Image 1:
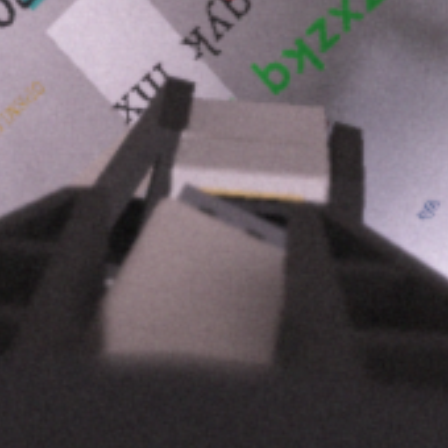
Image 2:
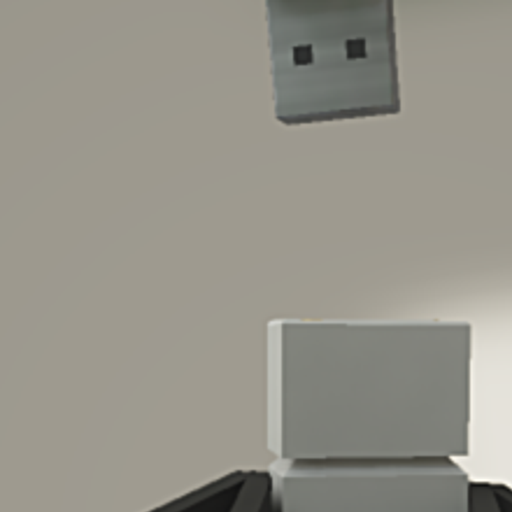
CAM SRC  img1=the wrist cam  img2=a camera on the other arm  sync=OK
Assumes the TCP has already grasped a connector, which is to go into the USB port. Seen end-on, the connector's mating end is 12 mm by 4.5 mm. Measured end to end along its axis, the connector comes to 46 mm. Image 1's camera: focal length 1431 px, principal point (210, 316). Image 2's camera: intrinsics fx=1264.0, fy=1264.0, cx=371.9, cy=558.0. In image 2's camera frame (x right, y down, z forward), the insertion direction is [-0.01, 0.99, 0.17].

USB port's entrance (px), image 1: (248, 215)
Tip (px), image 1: (228, 225)
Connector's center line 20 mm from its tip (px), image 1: (201, 292)
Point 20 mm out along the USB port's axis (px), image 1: (242, 274)
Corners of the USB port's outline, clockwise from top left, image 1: (197, 191), (302, 199), (298, 239), (194, 230)
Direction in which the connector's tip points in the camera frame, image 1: [0.14, -0.37, 0.92]
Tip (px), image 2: (338, 116)
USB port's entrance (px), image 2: (366, 320)
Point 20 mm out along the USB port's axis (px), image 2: (367, 109)
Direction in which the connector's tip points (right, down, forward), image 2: [0.08, 0.98, 0.18]
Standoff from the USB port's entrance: 20.1 mm
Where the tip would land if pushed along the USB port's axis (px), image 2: (338, 321)
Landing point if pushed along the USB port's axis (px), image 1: (235, 170)
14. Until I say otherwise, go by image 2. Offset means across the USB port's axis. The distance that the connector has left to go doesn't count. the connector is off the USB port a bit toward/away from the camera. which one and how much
away, 5.0 mm
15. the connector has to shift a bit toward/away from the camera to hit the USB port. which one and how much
toward, 5.0 mm
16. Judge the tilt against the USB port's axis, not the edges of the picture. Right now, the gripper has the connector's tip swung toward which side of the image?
Right
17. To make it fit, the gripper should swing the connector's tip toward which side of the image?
Left
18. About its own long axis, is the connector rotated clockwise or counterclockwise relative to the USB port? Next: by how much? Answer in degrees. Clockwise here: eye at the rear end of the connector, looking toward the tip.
21 deg clockwise
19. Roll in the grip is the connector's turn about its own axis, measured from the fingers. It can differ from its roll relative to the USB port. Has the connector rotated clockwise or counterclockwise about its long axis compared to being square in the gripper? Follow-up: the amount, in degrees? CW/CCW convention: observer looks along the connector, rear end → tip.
21 deg clockwise
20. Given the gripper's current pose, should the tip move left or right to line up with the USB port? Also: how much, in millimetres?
2.8 mm right
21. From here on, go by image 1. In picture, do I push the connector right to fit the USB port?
Yes
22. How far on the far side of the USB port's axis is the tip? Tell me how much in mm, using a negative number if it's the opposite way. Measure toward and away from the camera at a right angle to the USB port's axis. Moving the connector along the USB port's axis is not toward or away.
-5.3
